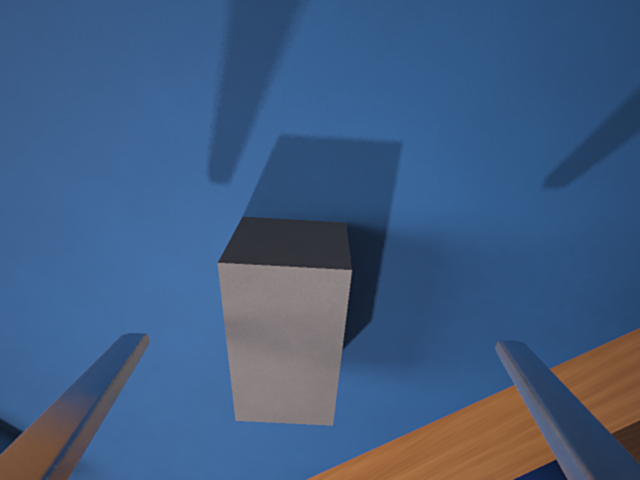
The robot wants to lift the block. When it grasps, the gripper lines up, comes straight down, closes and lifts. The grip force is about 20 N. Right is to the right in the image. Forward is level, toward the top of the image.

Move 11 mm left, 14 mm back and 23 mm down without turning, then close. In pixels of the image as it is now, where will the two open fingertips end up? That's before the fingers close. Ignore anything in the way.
(160, 317) and (421, 322)

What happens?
It's held firmly, and lifts cleanly.

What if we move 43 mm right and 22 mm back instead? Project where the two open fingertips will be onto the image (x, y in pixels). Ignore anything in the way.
(317, 395) and (629, 402)

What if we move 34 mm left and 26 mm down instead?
(84, 278) and (355, 283)

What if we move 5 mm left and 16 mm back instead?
(144, 379) and (461, 386)

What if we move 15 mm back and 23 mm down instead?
(191, 320) and (454, 325)
